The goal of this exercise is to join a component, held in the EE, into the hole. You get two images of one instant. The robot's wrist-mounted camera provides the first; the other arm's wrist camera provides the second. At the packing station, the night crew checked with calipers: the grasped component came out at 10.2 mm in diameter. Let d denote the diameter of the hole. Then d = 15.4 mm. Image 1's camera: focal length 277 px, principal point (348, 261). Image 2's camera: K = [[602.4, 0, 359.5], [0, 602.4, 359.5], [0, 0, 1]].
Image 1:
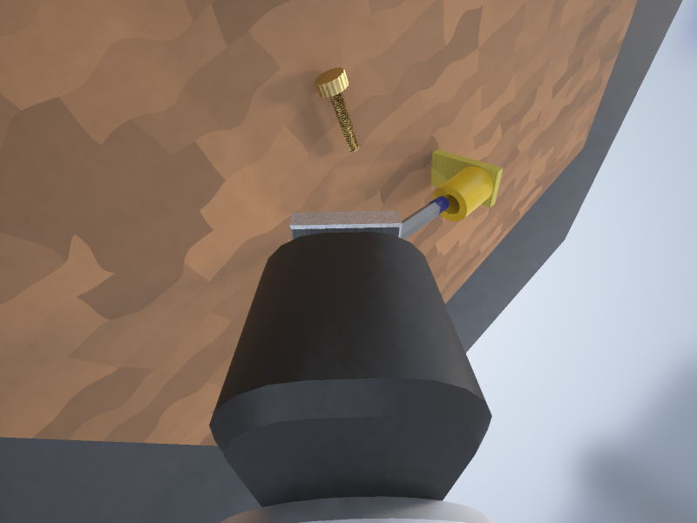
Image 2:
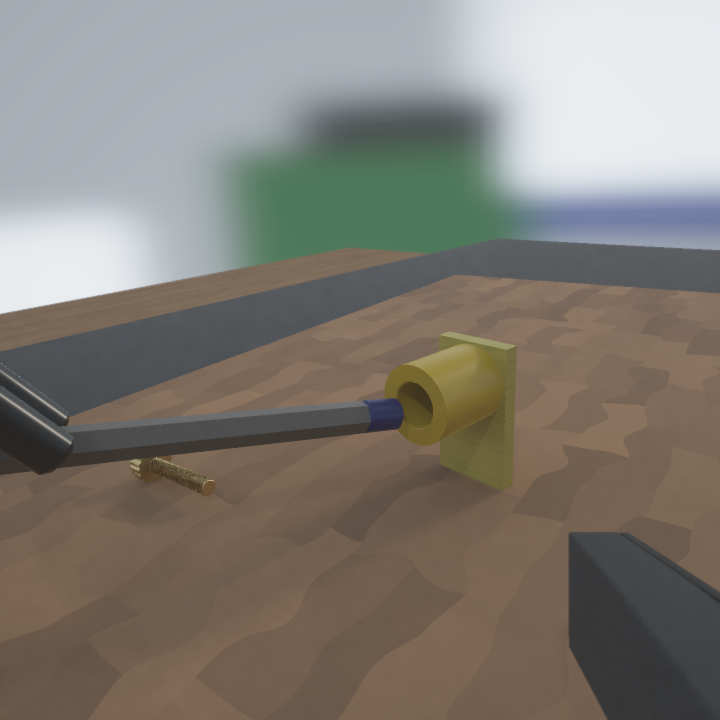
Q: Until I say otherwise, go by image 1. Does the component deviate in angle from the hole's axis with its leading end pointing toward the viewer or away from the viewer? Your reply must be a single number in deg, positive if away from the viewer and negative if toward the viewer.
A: 16.6
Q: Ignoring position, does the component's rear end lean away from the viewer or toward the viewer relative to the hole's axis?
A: Toward
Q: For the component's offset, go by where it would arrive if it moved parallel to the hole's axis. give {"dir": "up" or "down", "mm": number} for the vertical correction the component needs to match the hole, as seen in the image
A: {"dir": "down", "mm": 3.7}
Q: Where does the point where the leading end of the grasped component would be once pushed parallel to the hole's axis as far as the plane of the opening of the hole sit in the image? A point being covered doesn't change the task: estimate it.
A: (446, 199)
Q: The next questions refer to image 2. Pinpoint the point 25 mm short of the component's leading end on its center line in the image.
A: (325, 420)
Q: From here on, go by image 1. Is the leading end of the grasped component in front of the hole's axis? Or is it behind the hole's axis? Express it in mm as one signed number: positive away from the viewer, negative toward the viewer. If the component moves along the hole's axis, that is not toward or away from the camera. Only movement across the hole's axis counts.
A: -1.3
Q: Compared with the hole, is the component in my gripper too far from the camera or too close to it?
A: It's too close to the camera.
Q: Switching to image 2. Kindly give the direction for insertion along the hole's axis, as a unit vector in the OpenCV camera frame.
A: [0.74, -0.24, 0.63]
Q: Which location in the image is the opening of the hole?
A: (414, 405)
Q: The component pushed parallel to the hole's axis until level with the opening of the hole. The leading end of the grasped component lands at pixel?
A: (406, 409)
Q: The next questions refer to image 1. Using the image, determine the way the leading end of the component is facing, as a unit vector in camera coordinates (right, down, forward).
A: [0.67, -0.45, 0.59]
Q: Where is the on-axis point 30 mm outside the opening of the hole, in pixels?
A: (419, 227)
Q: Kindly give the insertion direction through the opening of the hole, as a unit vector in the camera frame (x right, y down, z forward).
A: [0.75, -0.57, 0.33]
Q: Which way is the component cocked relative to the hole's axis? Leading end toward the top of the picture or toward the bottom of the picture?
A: Down
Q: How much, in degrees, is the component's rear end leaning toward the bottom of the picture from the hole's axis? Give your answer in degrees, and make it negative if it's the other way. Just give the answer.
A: -1.6
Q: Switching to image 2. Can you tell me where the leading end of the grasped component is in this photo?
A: (396, 413)
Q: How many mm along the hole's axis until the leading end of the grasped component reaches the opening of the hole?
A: 4.6 mm
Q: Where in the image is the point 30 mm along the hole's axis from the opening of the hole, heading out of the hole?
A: (342, 436)
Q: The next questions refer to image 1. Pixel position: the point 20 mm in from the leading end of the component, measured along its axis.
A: (427, 213)
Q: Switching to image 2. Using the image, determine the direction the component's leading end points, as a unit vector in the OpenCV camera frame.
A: [0.88, -0.04, 0.47]
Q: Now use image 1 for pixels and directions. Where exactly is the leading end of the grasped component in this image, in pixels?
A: (442, 202)
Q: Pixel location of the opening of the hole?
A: (449, 204)
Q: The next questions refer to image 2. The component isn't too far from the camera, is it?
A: Yes, it is.
